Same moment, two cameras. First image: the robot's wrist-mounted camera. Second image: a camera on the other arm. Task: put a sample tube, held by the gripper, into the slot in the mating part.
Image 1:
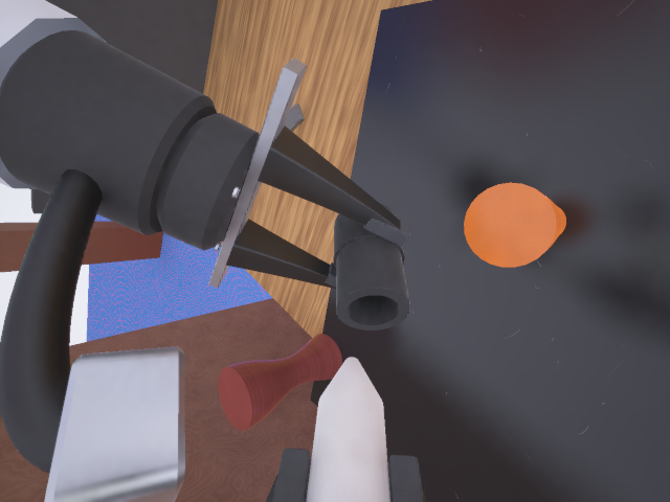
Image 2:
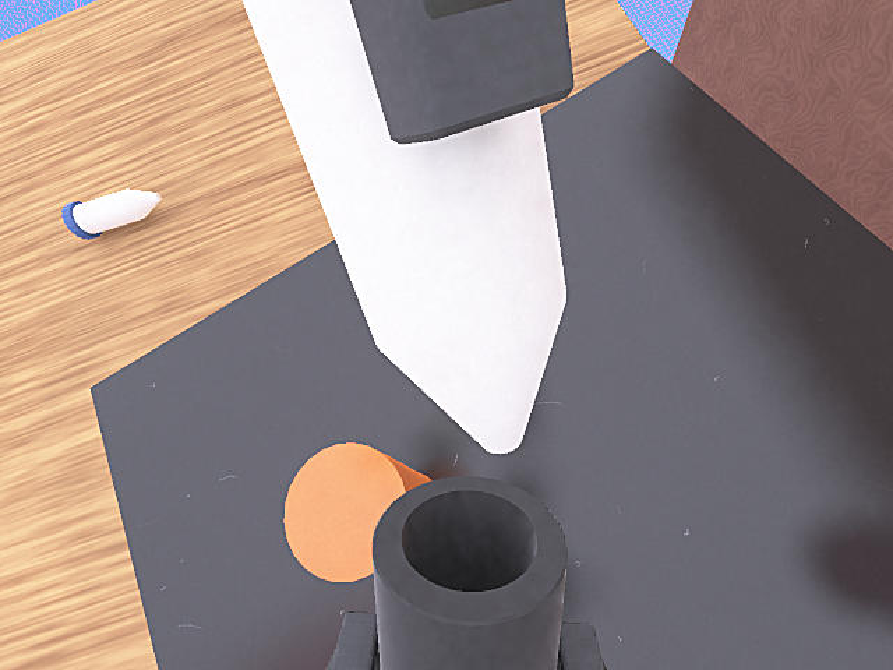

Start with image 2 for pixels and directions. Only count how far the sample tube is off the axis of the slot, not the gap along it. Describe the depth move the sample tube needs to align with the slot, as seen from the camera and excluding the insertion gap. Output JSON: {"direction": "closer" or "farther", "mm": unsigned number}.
{"direction": "farther", "mm": 9.1}
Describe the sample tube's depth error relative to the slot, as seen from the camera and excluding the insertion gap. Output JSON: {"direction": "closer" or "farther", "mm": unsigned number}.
{"direction": "closer", "mm": 9.1}
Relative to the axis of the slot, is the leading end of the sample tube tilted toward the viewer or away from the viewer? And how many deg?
Away, 11°
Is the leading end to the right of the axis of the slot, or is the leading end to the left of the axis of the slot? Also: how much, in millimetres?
Right, 4.7 mm
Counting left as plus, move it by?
4.7 mm
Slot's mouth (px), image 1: x=373, y=311
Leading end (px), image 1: x=352, y=362
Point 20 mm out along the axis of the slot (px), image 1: x=376, y=351
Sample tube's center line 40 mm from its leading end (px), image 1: x=349, y=466
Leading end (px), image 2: x=502, y=438
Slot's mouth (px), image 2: x=468, y=533
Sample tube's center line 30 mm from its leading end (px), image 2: x=445, y=227
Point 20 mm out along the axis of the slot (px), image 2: x=470, y=433
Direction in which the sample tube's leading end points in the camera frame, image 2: [0.26, 0.85, 0.45]
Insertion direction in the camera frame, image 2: [0.01, 0.95, 0.31]
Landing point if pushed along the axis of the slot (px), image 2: x=496, y=579
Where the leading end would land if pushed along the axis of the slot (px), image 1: x=350, y=310
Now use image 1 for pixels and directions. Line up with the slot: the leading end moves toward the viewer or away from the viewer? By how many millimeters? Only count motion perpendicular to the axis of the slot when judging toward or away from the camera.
Away, 1.1 mm
